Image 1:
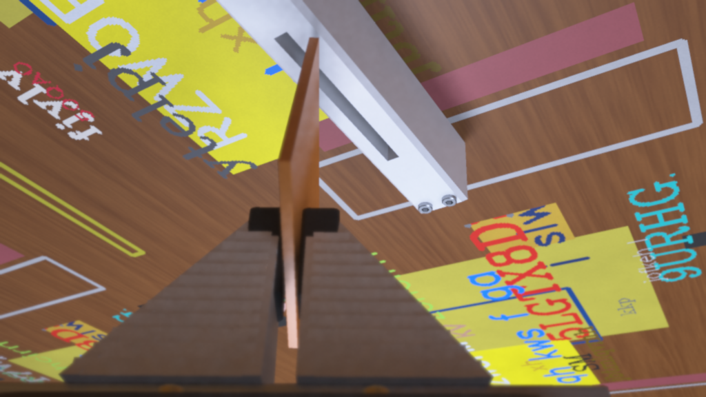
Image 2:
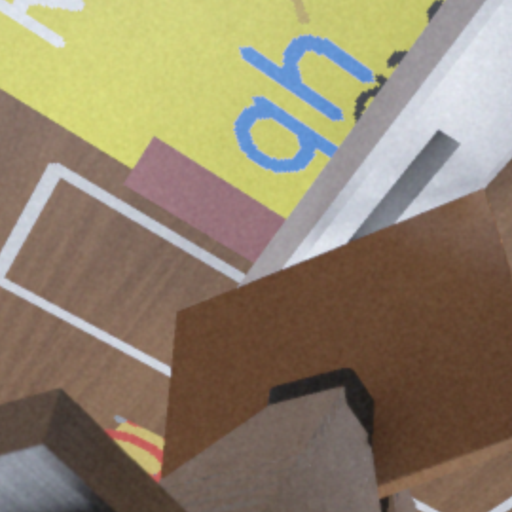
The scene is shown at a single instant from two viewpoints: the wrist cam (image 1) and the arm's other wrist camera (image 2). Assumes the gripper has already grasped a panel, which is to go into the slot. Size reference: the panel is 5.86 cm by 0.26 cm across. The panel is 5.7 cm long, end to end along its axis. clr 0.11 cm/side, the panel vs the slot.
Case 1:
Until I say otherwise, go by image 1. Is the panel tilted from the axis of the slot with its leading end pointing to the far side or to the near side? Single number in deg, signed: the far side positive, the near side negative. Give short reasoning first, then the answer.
If it were straight, the panel would be seen about 48° from end-on
It's seen about 33° from end-on
Its tail end leans 48 - 33 = 15° to the near side, so its leading end points to the far side
Answer: +15
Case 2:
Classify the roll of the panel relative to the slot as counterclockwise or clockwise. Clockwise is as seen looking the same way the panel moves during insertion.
clockwise
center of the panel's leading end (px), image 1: [314, 130]
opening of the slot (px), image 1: [342, 103]
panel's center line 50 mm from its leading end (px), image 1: [293, 246]
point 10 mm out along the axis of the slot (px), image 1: [340, 127]
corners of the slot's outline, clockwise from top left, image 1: [273, 38], [286, 31], [399, 156], [387, 161]
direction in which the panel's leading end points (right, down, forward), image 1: [0.05, -0.63, 0.77]
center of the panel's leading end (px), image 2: [329, 256]
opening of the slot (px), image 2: [358, 247]
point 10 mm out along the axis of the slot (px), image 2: [349, 281]
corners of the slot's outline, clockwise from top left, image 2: [438, 128], [461, 143], [295, 341], [275, 331]
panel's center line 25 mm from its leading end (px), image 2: [337, 347]
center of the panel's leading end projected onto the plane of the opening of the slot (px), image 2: [341, 216]
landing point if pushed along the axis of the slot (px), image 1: [319, 102]
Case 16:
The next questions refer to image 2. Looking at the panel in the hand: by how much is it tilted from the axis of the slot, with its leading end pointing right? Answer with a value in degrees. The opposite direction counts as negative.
-12
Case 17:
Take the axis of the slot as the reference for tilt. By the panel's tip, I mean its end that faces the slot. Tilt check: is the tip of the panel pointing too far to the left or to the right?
left
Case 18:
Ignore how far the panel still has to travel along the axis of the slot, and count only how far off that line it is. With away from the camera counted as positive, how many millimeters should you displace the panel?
5.8 mm
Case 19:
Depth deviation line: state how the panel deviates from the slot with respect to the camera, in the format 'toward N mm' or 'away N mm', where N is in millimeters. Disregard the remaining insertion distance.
toward 5.8 mm
